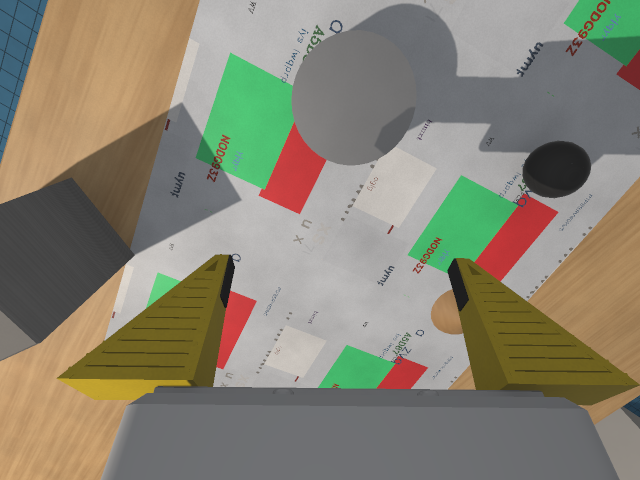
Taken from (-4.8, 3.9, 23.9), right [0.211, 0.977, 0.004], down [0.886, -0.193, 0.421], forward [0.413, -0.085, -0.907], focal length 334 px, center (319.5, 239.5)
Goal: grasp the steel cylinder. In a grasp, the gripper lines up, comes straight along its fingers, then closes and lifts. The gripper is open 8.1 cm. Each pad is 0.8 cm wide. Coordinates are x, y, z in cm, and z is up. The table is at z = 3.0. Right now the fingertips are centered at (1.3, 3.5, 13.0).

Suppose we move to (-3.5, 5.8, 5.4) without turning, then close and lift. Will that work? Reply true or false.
true

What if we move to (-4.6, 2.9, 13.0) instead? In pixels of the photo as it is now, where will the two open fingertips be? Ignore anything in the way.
(151, 96) and (419, 102)

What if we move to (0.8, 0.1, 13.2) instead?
(139, 268) and (359, 271)
